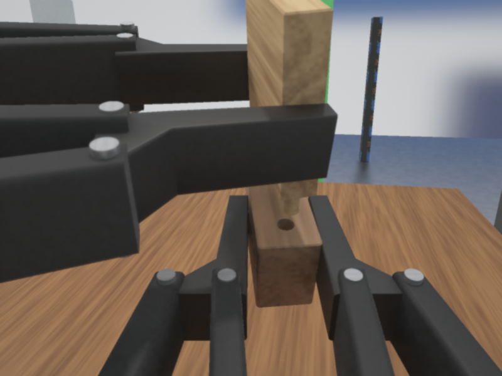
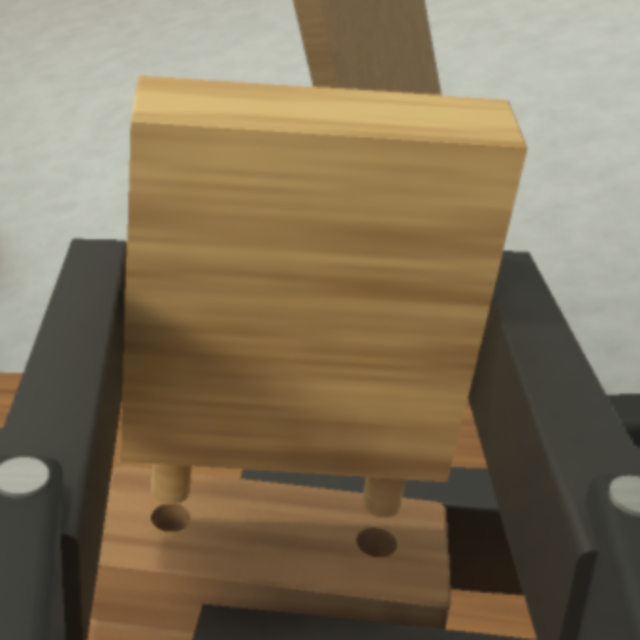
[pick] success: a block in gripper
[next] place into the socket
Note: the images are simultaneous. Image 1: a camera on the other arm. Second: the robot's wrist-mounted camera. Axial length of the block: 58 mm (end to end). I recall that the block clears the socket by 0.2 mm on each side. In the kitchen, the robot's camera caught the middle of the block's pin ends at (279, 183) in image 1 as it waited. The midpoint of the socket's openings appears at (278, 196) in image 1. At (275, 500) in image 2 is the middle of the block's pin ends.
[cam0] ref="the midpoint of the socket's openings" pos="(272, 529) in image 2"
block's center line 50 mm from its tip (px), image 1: (281, 24)
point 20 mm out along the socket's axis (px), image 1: (282, 144)
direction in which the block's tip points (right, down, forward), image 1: [0.03, 0.78, 0.62]
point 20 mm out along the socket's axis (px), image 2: (283, 412)
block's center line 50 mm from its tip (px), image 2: (318, 174)
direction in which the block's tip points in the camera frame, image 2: [-0.06, 0.83, 0.55]
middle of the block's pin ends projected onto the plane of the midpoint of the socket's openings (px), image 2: (272, 530)
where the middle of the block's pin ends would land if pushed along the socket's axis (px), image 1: (278, 196)
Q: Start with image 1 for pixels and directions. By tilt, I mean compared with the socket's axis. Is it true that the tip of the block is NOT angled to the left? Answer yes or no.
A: yes
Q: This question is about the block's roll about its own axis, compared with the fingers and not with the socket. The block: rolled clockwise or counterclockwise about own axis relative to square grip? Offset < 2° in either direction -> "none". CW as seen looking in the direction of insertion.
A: none
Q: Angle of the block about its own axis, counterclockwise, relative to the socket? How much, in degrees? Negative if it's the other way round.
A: 6.1
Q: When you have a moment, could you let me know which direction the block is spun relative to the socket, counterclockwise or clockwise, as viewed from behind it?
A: Counterclockwise
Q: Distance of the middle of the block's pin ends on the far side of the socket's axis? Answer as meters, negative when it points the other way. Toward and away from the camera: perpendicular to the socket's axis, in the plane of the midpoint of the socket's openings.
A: 0.000
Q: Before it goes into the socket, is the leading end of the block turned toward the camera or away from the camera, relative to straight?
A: away
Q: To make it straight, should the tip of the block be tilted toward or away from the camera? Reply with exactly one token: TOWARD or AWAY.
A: TOWARD
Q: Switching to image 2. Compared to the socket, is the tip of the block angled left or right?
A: Left.
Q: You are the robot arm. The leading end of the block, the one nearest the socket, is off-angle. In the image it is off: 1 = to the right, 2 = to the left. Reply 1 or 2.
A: 2
